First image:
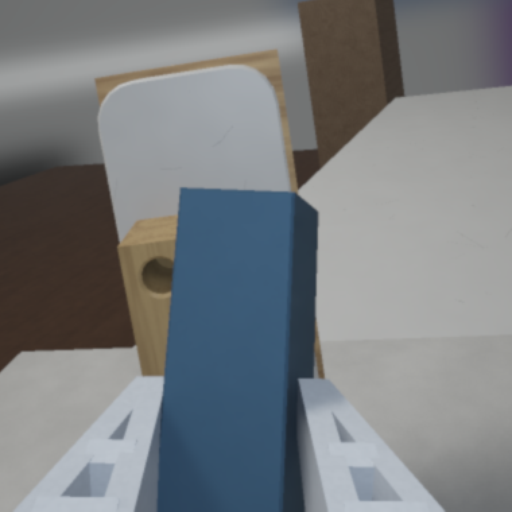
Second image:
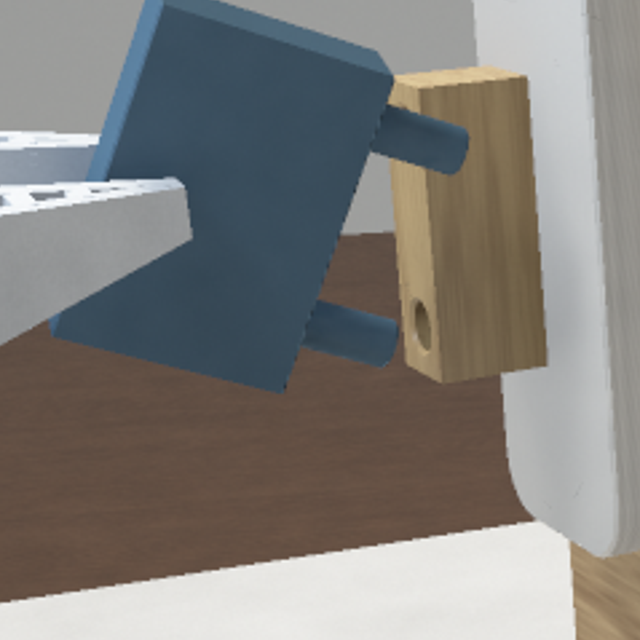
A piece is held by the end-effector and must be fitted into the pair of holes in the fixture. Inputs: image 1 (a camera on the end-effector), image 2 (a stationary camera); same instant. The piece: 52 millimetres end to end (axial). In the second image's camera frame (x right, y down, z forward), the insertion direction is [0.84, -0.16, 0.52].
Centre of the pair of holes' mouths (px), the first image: (172, 345)
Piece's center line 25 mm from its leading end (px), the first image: (262, 364)
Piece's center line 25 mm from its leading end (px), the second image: (274, 206)
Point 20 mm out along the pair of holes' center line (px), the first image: (156, 401)
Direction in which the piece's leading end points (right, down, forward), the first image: [0.24, 0.23, 0.94]
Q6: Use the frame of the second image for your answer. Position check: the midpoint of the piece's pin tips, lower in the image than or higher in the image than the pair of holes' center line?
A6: Lower
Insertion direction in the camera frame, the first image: [0.05, -0.14, 0.99]
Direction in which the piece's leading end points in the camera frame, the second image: [0.85, 0.25, 0.46]
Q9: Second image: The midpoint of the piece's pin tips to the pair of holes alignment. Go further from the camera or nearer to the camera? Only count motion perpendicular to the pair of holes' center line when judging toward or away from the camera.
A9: Further
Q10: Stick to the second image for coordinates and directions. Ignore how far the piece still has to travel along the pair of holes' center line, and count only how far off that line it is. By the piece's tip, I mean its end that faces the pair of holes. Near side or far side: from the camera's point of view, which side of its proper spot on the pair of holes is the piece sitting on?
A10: Near side
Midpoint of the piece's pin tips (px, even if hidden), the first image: (284, 341)
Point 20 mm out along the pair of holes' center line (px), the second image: (298, 246)
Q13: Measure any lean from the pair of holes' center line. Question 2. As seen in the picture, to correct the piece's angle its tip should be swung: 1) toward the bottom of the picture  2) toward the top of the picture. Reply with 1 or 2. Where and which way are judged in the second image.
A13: 2
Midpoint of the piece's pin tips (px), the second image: (425, 249)
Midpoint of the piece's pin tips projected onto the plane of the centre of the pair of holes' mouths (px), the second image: (469, 243)
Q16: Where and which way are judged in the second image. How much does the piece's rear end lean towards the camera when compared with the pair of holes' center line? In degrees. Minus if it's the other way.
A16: -3.4
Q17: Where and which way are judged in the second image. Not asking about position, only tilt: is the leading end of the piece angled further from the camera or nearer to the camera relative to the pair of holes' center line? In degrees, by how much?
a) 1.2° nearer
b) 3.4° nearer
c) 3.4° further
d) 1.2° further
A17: b
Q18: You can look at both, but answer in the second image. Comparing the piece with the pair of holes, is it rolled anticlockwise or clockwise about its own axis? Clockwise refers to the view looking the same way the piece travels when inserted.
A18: Clockwise
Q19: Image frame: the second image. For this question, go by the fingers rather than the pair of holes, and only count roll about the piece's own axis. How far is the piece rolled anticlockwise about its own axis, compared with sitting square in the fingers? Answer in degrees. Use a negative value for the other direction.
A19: -3.2
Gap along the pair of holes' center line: 0.0075 m
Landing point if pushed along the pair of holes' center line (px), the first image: (282, 324)
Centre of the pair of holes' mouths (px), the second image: (412, 230)
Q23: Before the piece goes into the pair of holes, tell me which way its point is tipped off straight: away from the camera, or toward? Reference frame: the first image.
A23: Away
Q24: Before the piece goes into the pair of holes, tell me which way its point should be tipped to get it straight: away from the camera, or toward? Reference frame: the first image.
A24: Toward
